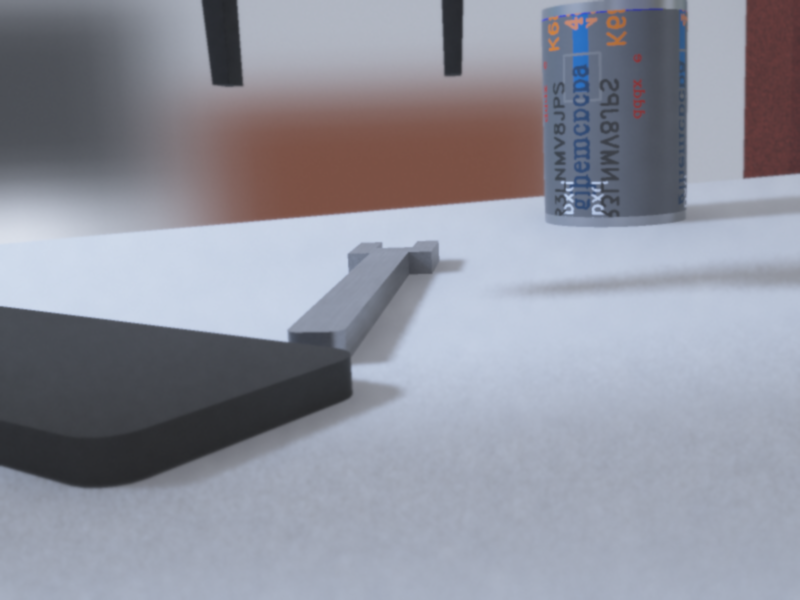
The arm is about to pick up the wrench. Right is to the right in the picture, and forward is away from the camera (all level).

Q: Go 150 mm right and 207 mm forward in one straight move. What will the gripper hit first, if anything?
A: The can
